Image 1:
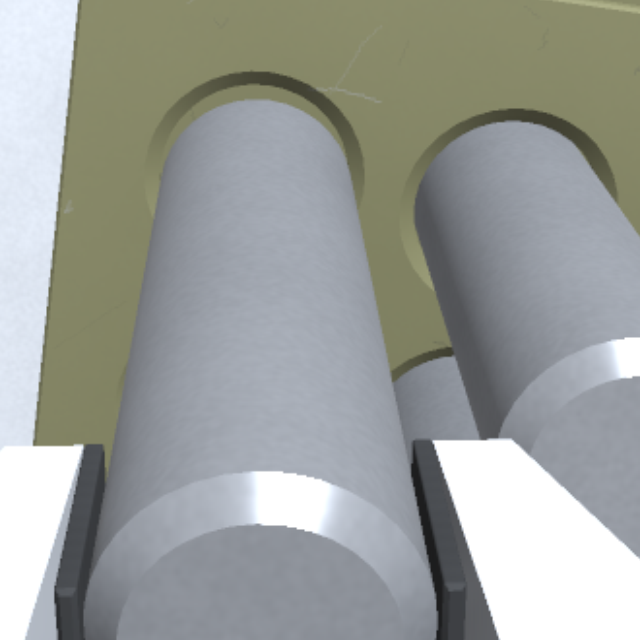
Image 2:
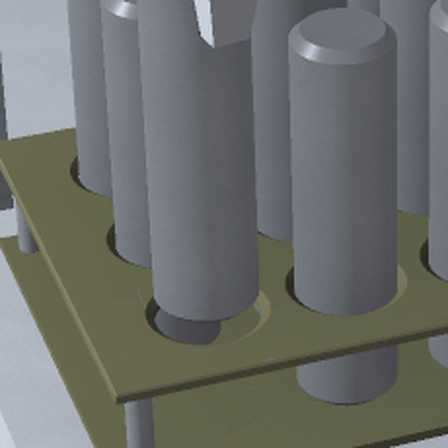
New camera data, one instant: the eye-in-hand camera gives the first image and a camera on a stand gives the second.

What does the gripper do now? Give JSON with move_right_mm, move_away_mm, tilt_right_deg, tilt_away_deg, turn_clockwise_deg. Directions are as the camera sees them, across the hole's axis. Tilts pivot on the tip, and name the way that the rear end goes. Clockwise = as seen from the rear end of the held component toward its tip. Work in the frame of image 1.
{"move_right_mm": -0.1, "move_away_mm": 0.0, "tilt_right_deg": 0, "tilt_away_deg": 0, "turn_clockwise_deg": 0}
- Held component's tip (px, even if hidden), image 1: (255, 186)
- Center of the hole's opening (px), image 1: (254, 179)
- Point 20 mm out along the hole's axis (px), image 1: (255, 246)
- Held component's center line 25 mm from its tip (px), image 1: (256, 276)
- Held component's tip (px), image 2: (207, 299)
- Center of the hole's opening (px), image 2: (208, 310)
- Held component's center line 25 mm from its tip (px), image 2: (202, 186)
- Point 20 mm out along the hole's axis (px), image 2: (204, 220)
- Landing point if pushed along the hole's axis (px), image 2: (207, 309)
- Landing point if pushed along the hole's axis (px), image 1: (255, 179)
